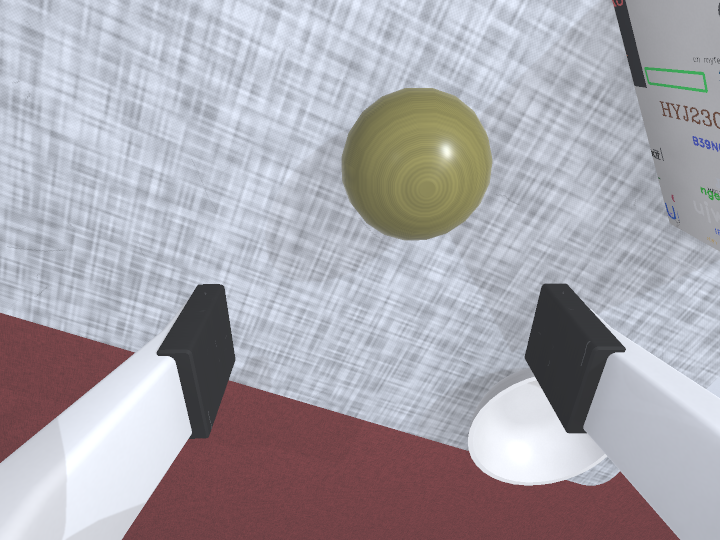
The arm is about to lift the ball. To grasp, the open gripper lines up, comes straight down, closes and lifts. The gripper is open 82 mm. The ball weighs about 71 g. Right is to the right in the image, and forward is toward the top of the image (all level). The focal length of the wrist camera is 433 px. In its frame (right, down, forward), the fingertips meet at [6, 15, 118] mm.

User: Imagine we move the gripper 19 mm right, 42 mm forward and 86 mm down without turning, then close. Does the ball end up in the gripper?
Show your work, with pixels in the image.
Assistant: Open fingertips: [314, 111] and [517, 113]
Their height above the table: 26 mm
Way in: clear.
The fingers overlap it by 34 mm from their tips.
Width at the pads: 57 mm
Once gripped, the pads press on it about 20° from head-on.
Weight: about 71 g
Center of mass: [415, 166], 20 mm horizontally from the middle of where it's gripped
The pads can hold that.
Answer: Yes

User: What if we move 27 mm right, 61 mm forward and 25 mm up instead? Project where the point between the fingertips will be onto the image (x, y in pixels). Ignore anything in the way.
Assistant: [576, 93]

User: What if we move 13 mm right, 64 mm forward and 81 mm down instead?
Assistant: [404, 53]

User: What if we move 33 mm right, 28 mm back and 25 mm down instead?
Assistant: [467, 346]

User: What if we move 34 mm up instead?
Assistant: [395, 420]
